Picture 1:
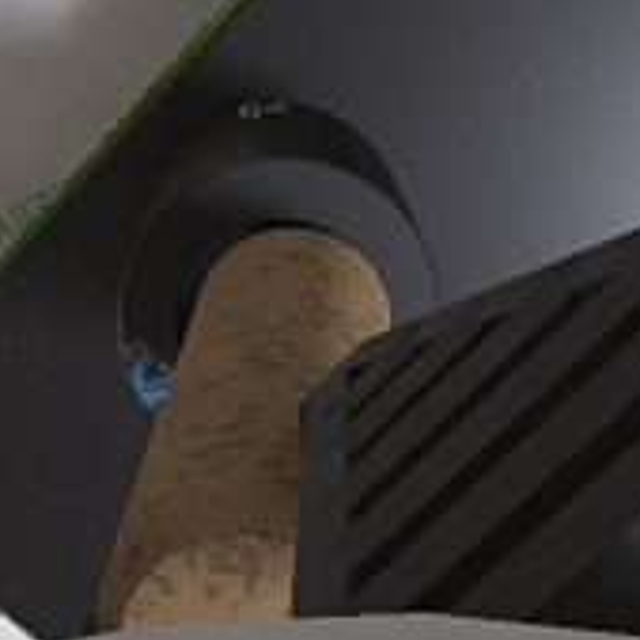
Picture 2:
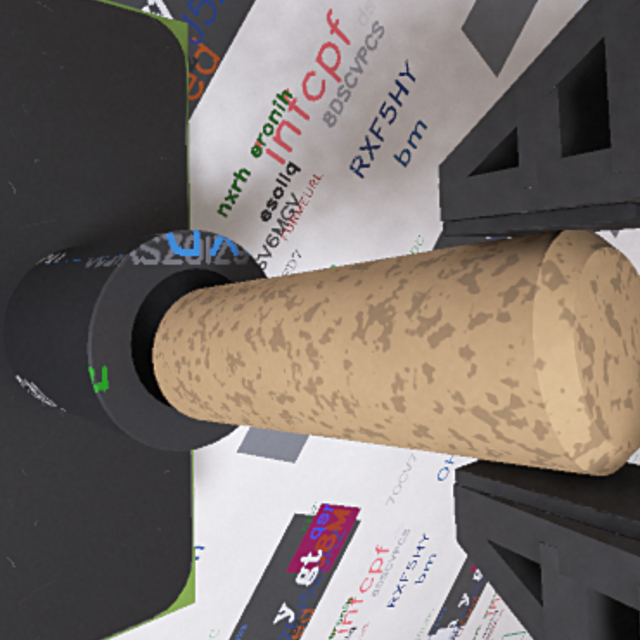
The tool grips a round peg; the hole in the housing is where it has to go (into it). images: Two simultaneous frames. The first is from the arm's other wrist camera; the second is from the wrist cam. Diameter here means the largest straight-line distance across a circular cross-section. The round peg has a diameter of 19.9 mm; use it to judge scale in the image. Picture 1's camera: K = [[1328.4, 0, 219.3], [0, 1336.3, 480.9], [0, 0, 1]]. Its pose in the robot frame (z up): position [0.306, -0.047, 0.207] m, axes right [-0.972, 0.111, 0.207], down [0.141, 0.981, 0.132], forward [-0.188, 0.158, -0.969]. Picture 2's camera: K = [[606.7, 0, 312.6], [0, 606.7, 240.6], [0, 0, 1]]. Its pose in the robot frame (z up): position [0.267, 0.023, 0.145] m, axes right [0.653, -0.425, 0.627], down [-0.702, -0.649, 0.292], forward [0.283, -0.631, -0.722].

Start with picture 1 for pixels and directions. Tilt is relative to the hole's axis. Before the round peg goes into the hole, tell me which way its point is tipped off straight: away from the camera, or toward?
Toward
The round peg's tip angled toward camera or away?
toward
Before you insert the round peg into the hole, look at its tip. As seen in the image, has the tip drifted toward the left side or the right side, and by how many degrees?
The right side, 4 degrees
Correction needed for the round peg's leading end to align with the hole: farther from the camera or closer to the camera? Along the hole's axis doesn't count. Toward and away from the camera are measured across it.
Farther
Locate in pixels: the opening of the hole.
[279, 323]
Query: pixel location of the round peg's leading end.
[293, 316]
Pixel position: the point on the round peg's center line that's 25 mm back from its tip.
[280, 411]
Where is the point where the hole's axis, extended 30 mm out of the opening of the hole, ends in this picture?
[281, 420]
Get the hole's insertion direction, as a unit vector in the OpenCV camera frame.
[0.03, -0.39, 0.92]
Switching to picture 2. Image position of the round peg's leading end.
[206, 352]
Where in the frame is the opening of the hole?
[197, 338]
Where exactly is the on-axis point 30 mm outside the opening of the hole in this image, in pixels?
[323, 353]
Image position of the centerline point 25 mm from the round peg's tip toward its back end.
[311, 351]
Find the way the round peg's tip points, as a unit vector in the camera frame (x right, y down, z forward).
[-0.66, 0.14, 0.74]
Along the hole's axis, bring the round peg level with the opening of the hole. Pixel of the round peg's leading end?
[197, 351]
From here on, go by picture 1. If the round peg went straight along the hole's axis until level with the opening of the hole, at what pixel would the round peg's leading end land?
[293, 309]
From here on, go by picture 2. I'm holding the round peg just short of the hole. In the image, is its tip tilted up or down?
Down
